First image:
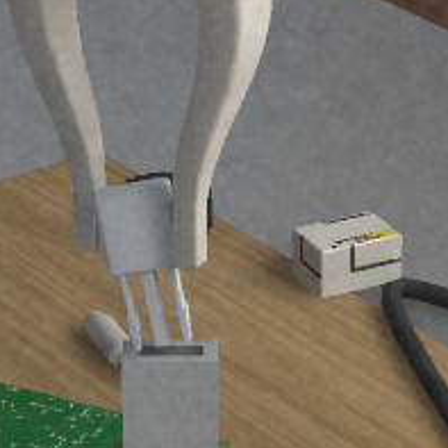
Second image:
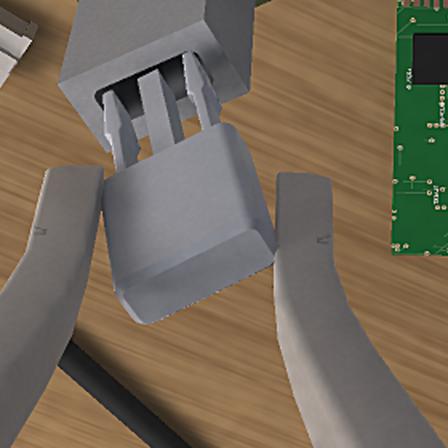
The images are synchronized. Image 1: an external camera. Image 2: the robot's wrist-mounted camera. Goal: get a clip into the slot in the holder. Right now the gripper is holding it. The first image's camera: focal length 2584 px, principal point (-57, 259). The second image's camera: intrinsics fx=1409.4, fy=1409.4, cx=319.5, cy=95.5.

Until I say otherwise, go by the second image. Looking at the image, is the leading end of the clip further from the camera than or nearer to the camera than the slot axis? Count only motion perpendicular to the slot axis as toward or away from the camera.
nearer
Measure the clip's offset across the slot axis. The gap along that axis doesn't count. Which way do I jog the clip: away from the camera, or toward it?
away
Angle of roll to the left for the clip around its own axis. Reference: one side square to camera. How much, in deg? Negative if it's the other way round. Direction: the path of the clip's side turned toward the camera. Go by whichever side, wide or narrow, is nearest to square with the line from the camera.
17
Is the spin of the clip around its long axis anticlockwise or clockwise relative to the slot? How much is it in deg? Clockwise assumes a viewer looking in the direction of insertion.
clockwise, 3 degrees
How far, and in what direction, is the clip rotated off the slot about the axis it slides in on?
3 degrees clockwise
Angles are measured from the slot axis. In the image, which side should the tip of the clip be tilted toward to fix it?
Right
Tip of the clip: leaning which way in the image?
Left
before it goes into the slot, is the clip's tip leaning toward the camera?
no
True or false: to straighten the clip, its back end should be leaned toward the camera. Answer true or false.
false
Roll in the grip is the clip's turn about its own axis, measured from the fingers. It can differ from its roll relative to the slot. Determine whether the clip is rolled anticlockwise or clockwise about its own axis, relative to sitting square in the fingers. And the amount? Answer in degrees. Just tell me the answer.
anticlockwise, 26 degrees
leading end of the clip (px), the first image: (163, 343)
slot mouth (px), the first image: (170, 350)
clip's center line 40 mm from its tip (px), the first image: (132, 197)
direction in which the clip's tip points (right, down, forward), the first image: [0.22, 0.94, 0.25]
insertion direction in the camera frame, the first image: [0.04, 0.93, 0.36]
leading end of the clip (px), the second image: (155, 85)
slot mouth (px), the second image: (153, 88)
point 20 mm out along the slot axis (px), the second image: (140, 169)
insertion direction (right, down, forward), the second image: [-0.01, -0.56, 0.83]
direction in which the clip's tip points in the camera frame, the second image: [-0.22, -0.54, 0.81]
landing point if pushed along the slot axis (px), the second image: (157, 76)
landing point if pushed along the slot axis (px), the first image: (163, 353)
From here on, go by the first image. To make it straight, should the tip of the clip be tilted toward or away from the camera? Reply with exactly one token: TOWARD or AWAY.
AWAY
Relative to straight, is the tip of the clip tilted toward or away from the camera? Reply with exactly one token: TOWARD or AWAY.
TOWARD
